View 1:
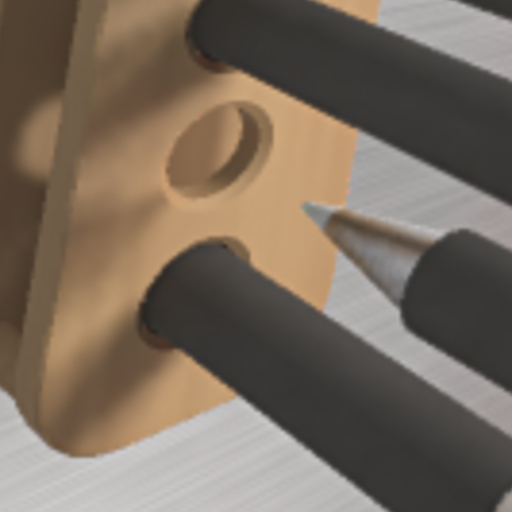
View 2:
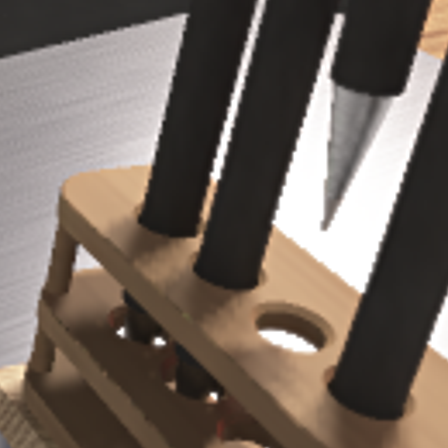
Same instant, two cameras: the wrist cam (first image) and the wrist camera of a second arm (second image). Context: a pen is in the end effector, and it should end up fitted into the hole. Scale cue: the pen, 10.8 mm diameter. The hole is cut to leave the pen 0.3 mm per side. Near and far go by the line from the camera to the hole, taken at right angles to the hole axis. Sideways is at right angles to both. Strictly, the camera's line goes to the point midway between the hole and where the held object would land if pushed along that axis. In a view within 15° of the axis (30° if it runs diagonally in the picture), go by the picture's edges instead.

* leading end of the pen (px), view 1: (305, 205)
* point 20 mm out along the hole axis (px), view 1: (314, 210)
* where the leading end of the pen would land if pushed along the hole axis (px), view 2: (293, 325)
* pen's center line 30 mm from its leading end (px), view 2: (375, 51)
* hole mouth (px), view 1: (219, 155)
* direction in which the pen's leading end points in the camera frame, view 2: [-0.10, 0.89, 0.45]
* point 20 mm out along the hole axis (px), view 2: (326, 220)
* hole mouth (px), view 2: (292, 325)
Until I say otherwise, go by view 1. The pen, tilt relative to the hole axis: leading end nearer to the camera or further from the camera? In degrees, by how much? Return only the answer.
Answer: further, 1 degree
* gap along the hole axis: 18.1 mm
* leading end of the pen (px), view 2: (324, 231)
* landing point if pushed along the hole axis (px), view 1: (220, 156)
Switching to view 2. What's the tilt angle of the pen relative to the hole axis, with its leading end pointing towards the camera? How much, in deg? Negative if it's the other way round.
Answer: 1
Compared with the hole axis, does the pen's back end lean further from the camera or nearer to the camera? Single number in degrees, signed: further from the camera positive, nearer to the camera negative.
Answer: 1
